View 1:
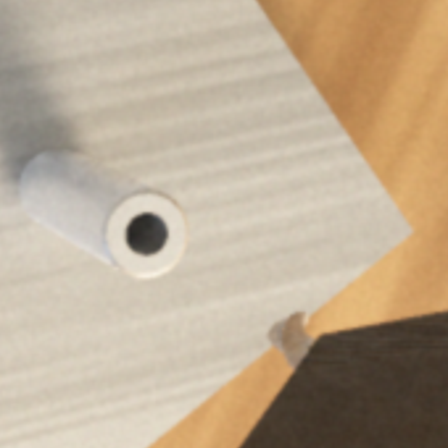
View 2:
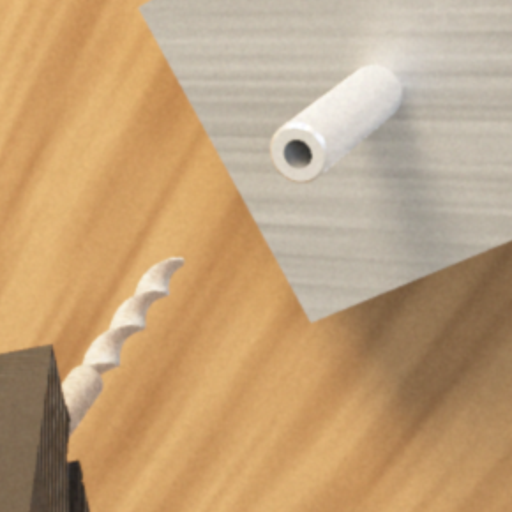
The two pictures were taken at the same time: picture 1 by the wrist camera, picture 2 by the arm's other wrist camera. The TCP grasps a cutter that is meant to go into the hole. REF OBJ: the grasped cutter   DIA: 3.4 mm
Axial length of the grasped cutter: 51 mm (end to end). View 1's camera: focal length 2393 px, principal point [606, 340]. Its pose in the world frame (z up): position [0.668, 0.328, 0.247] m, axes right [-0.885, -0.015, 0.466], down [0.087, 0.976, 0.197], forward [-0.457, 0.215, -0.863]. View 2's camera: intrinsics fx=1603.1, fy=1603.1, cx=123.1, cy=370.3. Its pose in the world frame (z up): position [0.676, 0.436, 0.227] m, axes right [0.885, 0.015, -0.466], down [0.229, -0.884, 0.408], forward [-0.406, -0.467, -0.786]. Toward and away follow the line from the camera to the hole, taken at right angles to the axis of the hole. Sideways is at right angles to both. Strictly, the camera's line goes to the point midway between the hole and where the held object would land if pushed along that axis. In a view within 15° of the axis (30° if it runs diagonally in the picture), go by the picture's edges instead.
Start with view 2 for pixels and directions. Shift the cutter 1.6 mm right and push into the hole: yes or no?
No. That move goes the wrong way. Tilt the cutter's rear end 10° left, pivoting on its leading end. Move the cutter 1.6 mm left. Then push it straight in.
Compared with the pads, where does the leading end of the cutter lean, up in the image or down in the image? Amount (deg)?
Up, 3°
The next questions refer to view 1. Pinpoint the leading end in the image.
[287, 326]
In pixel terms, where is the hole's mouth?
[146, 234]
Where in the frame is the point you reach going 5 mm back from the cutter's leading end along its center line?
[300, 341]
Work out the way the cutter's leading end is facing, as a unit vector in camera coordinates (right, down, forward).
[-0.30, -0.21, 0.93]
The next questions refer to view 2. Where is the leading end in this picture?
[171, 264]
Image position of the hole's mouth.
[297, 154]
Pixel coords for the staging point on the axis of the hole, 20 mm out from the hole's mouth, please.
[233, 205]
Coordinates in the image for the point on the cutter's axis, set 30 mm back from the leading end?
[80, 390]
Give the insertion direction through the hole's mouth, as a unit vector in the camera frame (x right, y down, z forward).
[0.47, -0.41, 0.79]
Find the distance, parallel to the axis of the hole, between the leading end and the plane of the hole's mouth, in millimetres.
39.9 mm
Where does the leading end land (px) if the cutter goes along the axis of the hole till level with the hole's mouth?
[309, 153]
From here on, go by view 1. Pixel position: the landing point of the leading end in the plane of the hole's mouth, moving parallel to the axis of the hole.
[128, 240]
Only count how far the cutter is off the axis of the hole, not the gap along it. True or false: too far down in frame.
True
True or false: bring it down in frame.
False
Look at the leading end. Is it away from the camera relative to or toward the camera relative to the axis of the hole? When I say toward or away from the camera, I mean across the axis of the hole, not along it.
Toward
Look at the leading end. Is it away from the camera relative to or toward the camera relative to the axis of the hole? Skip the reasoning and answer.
Toward
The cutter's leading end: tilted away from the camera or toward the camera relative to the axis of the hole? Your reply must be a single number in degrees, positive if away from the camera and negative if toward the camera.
+9
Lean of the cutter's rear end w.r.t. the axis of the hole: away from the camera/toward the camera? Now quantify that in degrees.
Toward, 9°
